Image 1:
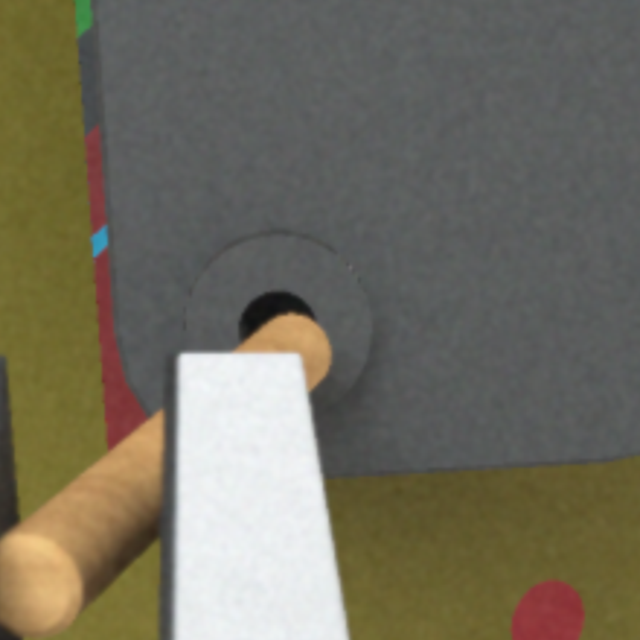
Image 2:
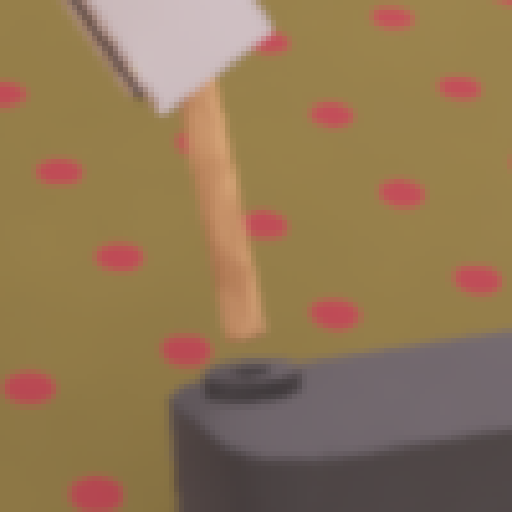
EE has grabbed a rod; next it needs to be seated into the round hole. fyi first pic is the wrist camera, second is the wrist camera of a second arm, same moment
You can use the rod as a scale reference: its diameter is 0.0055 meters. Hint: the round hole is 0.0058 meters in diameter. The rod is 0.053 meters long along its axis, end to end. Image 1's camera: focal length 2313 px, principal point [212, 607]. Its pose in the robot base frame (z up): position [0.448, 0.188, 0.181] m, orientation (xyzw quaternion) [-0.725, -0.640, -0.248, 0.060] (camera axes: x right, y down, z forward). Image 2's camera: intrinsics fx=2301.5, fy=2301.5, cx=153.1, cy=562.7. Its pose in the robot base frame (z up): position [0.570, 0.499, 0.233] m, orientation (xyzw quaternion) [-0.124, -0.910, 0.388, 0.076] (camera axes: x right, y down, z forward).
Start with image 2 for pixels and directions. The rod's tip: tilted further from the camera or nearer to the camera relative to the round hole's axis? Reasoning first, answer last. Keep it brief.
If it were straight, the rod would be seen about 77° from end-on
It's seen about 92° from end-on
Its tail end leans 92 - 77 = 15° further from the camera, so its tip points nearer to the camera
Answer: nearer
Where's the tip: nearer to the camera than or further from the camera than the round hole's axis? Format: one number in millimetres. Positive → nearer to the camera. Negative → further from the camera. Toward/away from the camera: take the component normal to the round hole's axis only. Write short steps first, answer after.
Tip at [246, 339], round hole at [251, 370]
Gap along the axis ≈ 4.7 mm
Pushed straight in, it lands at [248, 372]
Its miss has a component of 2.1 px nearer to the camera
Scale that way ≈ 1.73 px/mm
Offset = 2.1 / 1.73 = 1.2 mm
Answer: 1.2
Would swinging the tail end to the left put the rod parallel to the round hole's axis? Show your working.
Tip at [246, 339]
30 mm back along its center line: [203, 125]
If it were straight, that would be at [229, 122]
The difference has a component of 26.6 px to the left
At about 7.34 px/mm, that's 26.6 / 7.34 = 3.6 mm
Its tail end leans asin(3.6 / 30) = 7° that way, so its tip points to the right
Answer: no
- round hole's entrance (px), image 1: [277, 330]
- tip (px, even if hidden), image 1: [295, 351]
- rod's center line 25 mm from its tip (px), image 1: [192, 442]
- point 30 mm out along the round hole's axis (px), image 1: [291, 414]
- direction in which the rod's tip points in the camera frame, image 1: [0.28, -0.32, 0.90]
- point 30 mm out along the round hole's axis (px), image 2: [235, 155]
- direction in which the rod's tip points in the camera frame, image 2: [0.20, 0.98, 0.05]
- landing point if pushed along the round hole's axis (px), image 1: [292, 339]
